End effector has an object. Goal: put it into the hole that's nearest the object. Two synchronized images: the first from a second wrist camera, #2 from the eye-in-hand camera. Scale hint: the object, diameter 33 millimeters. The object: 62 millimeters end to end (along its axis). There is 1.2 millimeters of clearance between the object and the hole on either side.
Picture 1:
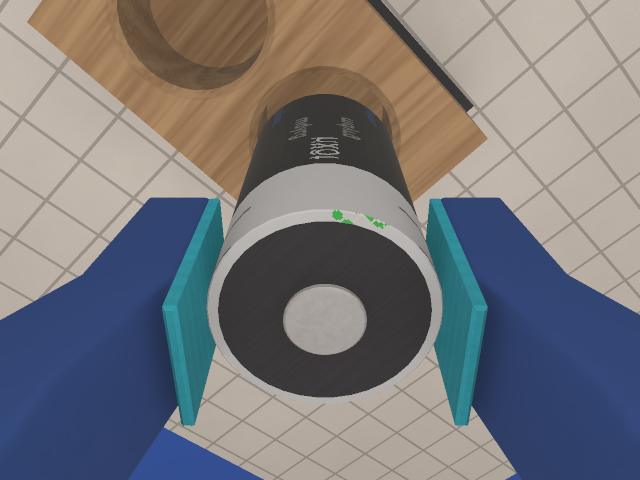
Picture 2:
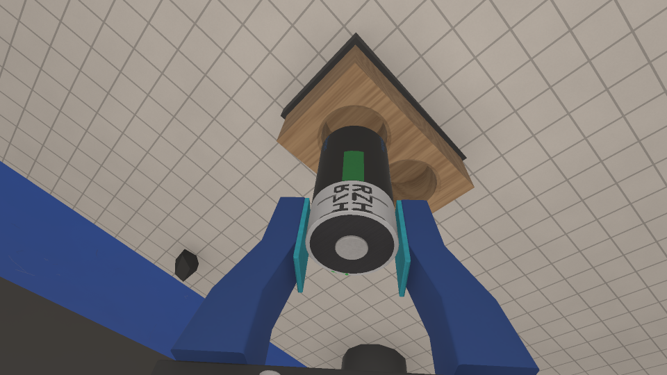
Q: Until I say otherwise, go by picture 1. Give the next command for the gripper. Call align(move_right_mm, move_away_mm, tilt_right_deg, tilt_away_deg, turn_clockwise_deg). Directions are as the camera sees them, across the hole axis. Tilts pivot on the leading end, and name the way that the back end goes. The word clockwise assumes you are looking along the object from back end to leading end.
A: align(0.1, 0.3, 0, 0, 0)
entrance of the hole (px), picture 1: (324, 144)
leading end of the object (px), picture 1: (324, 163)
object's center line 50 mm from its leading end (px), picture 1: (324, 276)
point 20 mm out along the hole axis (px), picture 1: (324, 172)
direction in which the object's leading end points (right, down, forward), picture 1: [0.00, -0.47, 0.88]
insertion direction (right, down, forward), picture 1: [0.00, -0.48, 0.88]
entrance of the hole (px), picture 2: (354, 140)
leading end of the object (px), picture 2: (353, 155)
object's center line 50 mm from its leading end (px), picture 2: (352, 224)
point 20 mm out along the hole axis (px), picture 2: (353, 160)
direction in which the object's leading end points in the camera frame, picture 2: [0.06, -0.60, 0.79]
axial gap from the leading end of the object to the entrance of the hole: 15.1 mm
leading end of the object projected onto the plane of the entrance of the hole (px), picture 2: (354, 140)
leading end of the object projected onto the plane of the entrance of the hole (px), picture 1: (324, 143)
